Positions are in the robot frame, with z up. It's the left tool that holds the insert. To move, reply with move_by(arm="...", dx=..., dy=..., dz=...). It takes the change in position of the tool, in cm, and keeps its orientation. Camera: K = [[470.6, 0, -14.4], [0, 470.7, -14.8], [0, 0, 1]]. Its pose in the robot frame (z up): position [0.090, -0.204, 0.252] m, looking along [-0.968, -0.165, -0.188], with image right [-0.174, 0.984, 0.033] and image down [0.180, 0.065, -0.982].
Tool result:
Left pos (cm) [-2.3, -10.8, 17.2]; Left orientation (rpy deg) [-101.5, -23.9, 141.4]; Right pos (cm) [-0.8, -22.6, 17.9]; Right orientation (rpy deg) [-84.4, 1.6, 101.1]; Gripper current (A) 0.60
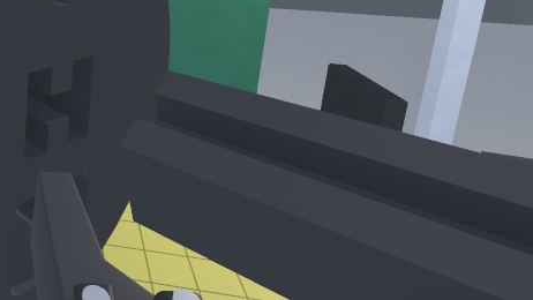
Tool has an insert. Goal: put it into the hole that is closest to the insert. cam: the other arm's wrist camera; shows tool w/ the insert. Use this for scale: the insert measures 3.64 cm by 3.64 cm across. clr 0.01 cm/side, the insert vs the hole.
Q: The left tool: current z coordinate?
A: 17.2 cm

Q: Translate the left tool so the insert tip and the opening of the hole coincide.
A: move_by(arm="left", dx=-2.6, dy=-3.1, dz=-0.2)

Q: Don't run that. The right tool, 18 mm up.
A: move_by(arm="right", dx=0.0, dy=0.0, dz=1.8)
